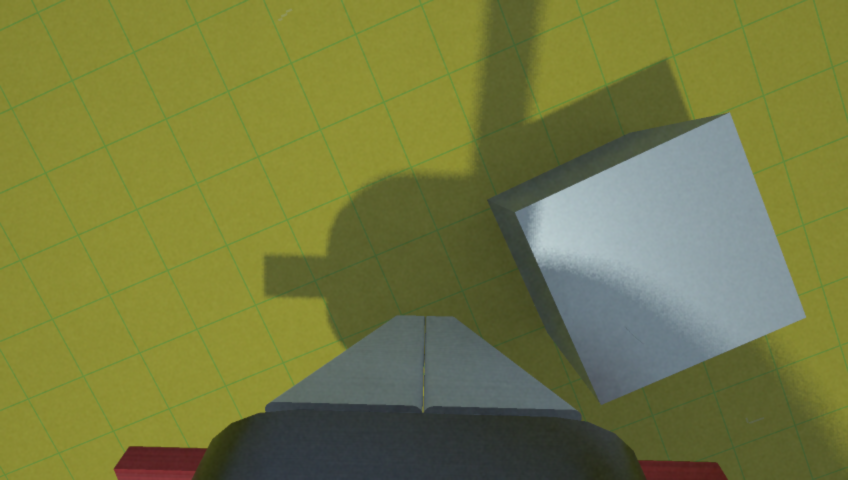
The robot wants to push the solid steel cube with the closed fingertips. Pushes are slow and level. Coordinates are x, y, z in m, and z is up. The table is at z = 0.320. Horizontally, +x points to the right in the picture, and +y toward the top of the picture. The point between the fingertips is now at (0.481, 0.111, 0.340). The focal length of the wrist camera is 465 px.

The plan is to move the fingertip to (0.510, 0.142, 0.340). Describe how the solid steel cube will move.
It slides, and turns clockwise by about 20° (seen from above).

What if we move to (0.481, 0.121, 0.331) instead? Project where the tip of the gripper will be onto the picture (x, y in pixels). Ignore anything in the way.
(425, 288)

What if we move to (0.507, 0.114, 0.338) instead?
(512, 316)

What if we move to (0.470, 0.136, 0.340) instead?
(386, 246)
